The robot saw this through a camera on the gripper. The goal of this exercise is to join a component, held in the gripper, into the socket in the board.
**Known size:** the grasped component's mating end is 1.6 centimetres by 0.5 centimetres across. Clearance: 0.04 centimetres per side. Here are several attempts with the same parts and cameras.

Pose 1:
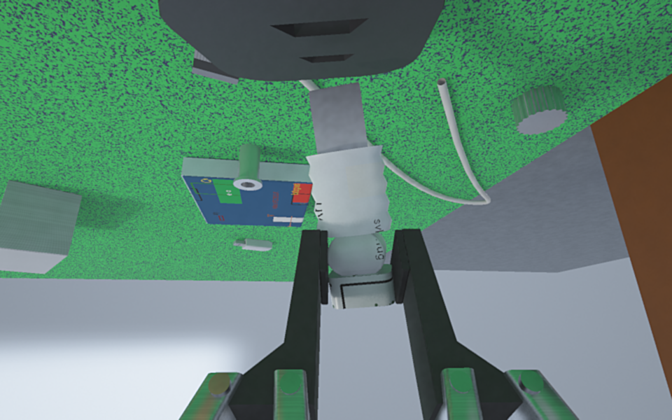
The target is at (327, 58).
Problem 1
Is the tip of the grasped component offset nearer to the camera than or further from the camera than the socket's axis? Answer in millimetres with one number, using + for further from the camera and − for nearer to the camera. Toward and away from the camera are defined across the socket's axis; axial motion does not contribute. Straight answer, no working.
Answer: -1.8
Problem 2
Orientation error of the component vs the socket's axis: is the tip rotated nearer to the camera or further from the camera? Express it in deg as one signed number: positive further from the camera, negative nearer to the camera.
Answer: -2.1
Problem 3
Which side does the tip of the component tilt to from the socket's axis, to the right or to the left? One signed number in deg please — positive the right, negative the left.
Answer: -5.4
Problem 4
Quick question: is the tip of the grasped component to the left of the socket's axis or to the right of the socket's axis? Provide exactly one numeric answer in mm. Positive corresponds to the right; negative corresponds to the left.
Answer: 1.9
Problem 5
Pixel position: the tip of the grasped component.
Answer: (334, 88)

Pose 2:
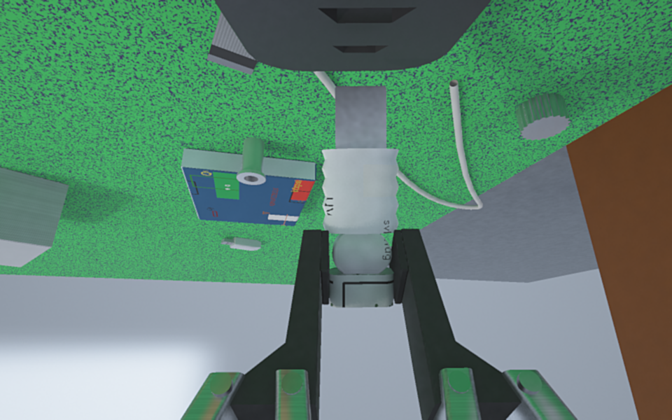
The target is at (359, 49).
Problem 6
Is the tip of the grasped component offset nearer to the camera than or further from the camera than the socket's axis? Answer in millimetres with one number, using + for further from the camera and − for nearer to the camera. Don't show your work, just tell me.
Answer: 0.0
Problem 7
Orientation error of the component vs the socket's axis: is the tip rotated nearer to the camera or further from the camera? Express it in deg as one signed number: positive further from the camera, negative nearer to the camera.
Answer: 0.0
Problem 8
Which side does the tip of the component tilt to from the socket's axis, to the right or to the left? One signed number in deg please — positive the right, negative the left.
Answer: 0.0
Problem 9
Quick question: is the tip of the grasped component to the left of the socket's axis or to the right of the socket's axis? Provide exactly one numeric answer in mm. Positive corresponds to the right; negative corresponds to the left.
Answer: 0.0
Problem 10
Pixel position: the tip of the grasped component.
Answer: (360, 88)

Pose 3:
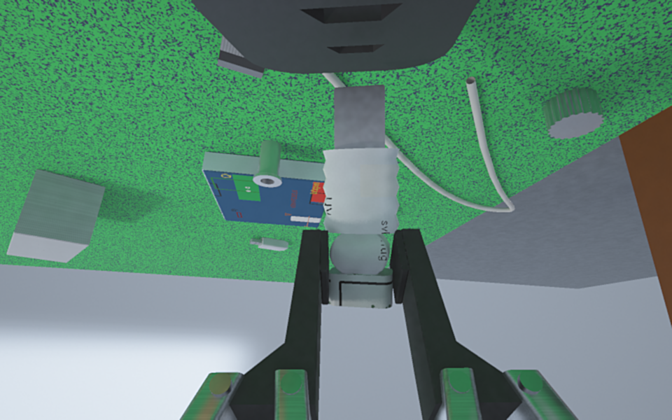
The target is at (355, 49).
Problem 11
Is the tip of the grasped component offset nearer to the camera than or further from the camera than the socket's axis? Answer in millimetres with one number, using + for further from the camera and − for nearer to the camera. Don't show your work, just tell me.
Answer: 4.3
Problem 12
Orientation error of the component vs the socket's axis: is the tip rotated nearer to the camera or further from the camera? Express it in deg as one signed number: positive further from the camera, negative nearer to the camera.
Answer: 0.0
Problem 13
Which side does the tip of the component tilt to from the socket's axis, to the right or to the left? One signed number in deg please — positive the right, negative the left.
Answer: 0.0
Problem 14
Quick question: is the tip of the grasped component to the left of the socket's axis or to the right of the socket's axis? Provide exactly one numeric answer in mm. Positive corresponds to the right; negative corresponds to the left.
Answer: 1.3
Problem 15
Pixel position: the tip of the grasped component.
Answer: (360, 88)

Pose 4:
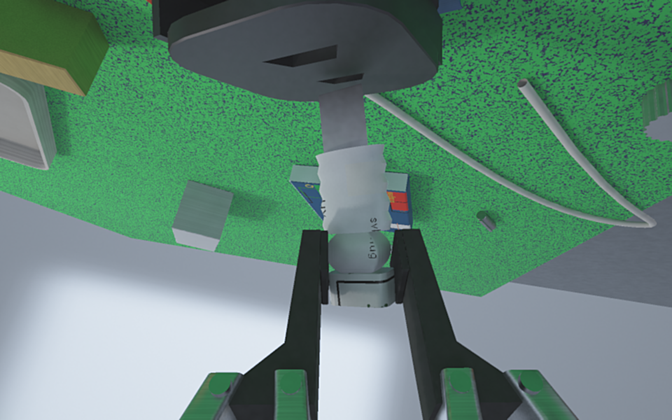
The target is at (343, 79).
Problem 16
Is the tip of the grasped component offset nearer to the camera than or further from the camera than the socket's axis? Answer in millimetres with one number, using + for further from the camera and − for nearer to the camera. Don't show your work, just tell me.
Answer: 0.2
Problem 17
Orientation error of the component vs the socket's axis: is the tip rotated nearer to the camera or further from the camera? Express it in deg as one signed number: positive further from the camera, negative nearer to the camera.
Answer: 3.3
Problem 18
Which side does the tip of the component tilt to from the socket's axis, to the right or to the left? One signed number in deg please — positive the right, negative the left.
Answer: -5.2
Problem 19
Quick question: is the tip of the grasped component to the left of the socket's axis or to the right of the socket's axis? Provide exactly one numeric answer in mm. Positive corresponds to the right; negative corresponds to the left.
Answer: -0.3
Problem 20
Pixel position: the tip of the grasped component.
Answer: (342, 91)

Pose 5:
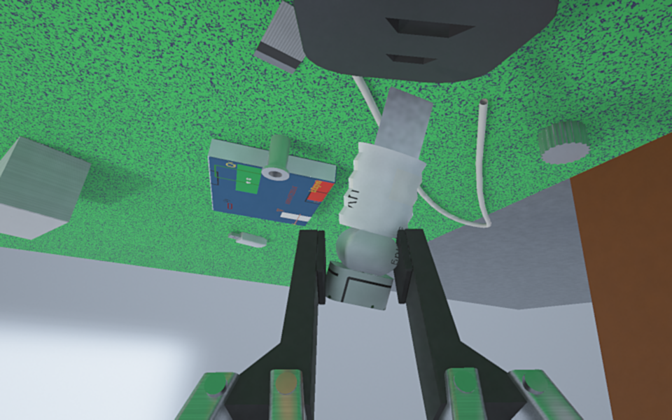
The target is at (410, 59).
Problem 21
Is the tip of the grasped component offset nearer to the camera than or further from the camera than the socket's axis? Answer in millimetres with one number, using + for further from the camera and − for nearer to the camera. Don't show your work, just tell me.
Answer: -3.4
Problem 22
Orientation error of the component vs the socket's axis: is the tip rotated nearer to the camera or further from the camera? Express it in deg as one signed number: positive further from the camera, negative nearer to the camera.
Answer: 4.1
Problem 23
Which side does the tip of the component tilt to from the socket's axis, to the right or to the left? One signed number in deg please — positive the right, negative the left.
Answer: 9.5
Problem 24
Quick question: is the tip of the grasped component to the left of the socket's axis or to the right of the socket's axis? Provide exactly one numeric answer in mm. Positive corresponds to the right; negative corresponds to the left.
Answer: 0.8
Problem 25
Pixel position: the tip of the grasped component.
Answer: (408, 96)

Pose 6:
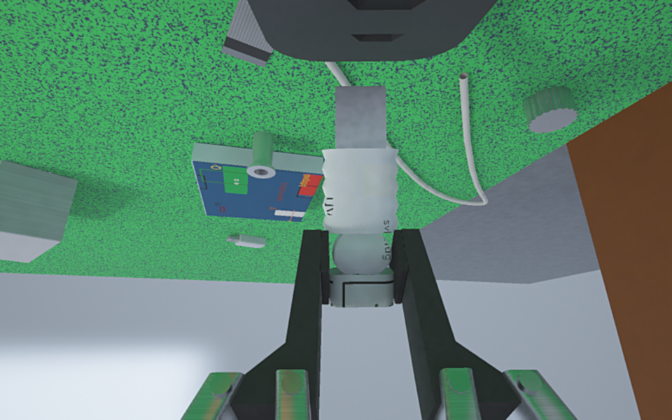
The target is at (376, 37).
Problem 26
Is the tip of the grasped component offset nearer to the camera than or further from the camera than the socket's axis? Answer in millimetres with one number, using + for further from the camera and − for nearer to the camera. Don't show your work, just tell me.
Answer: -2.9
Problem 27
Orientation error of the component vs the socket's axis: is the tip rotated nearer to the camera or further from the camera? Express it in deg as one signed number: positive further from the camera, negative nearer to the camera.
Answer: 0.0
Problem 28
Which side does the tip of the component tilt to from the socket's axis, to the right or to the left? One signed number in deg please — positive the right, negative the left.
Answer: 0.0
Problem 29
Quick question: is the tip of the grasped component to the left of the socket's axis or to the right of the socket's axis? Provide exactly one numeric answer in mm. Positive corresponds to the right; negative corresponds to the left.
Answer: -5.4
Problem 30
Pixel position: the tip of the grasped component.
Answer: (360, 88)

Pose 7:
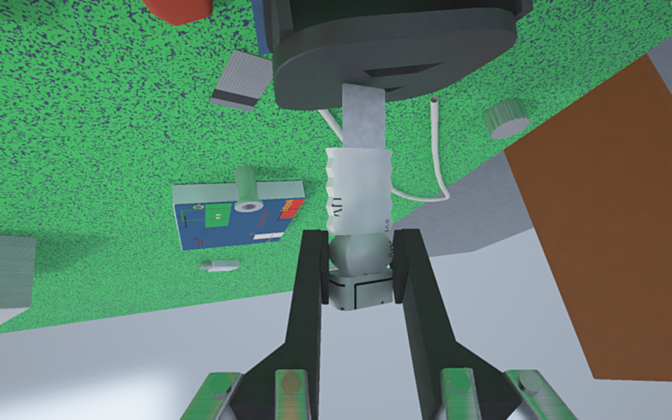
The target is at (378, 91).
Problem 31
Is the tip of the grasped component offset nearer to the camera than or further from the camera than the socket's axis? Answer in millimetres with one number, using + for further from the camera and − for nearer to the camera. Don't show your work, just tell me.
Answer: -13.4
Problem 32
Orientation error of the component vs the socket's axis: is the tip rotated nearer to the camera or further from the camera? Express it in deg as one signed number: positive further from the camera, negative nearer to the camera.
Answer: 2.3
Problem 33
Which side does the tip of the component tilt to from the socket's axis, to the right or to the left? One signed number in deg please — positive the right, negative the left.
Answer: 7.4
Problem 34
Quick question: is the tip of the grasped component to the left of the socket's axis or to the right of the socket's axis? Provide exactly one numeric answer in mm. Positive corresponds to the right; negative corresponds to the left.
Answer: -6.0
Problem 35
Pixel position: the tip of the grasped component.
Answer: (360, 88)

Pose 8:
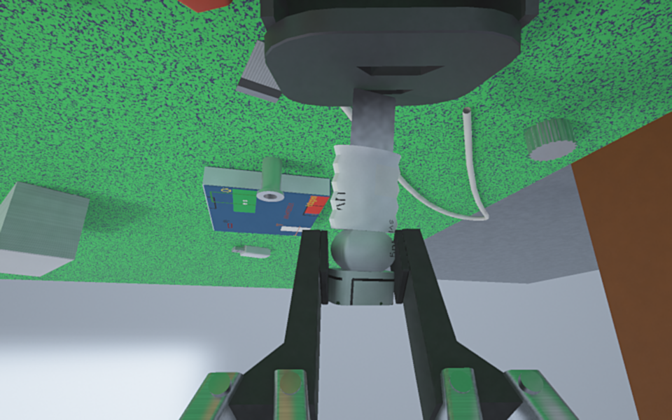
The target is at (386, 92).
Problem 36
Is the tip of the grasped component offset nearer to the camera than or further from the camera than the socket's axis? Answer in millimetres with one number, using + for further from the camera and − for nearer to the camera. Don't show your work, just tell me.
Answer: -2.0
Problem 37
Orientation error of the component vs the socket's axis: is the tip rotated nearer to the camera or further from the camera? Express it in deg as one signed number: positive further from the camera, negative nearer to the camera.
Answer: 9.0
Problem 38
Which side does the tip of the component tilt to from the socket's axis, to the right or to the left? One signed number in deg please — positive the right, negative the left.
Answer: 3.1
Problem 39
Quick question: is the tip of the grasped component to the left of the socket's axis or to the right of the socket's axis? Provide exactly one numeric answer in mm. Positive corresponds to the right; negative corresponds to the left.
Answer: -5.2
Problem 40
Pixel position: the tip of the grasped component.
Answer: (371, 95)
